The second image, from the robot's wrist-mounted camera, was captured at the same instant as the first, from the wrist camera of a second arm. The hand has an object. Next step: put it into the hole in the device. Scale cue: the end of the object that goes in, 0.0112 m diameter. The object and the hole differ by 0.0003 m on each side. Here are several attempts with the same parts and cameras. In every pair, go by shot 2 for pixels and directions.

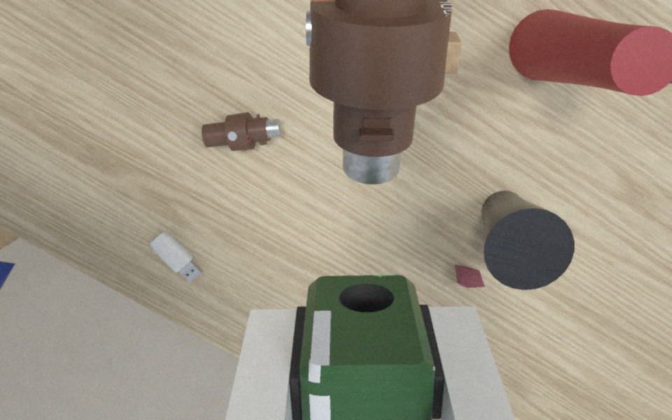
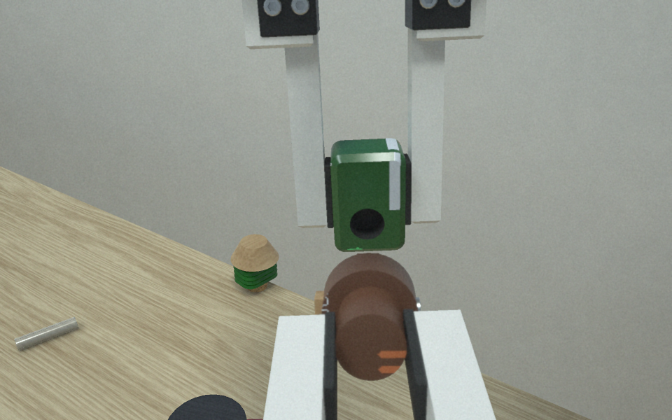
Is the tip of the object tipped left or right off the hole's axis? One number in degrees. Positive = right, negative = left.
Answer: 1
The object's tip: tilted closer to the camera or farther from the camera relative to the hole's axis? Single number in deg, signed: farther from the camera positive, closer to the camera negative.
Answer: 14
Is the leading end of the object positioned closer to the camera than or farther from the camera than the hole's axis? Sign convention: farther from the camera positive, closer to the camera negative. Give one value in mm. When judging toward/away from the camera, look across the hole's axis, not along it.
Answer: 1.5
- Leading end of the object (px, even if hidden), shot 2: x=368, y=273
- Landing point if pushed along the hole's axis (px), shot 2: x=364, y=228

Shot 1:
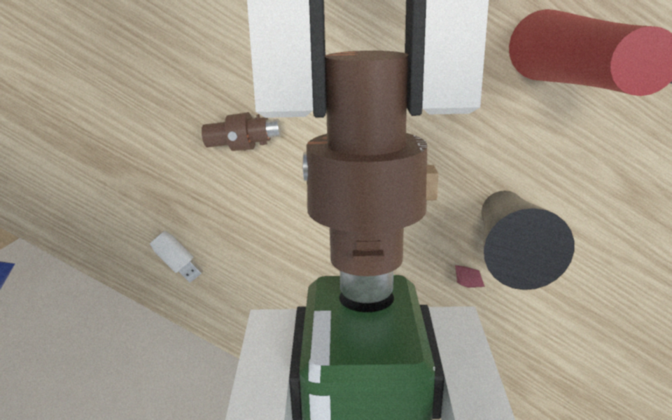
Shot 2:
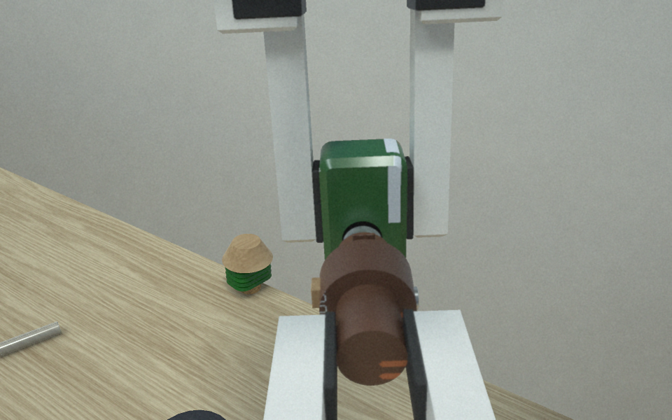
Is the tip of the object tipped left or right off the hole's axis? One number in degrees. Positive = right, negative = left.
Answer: 0
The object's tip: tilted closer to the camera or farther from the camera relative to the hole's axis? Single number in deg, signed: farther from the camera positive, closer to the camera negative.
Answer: 0
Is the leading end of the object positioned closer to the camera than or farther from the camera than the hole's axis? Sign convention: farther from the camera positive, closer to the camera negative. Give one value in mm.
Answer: 0.0
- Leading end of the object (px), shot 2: x=362, y=242
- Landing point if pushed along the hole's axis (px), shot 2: x=362, y=239
